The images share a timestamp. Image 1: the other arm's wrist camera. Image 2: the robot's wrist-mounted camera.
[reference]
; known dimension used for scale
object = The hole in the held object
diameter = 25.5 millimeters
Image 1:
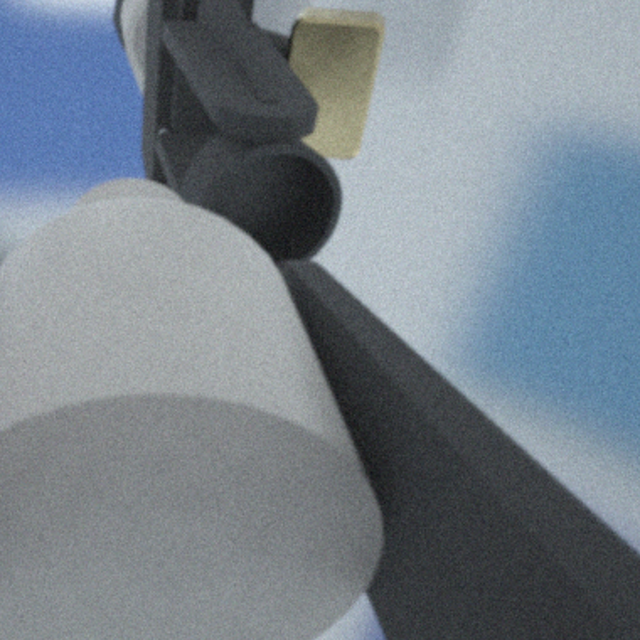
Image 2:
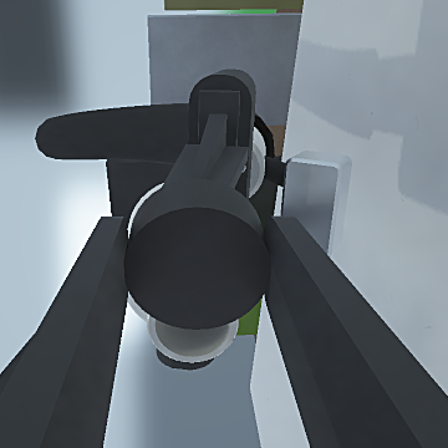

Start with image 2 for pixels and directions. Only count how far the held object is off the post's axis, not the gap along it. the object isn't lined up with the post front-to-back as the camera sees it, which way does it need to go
back, away from the camera
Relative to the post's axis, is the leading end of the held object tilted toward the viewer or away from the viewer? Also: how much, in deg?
9 degrees toward
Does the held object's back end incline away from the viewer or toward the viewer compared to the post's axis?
away
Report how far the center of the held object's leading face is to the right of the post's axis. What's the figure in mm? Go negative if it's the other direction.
2.9
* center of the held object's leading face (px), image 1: [271, 216]
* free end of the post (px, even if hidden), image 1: [129, 238]
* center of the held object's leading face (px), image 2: [196, 238]
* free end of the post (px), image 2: [192, 324]
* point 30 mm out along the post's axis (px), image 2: [199, 404]
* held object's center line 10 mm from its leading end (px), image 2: [196, 263]
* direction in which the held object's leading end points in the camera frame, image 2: [0.02, -0.49, 0.87]
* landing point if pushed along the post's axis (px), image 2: [194, 224]
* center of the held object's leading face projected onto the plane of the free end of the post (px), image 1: [282, 240]
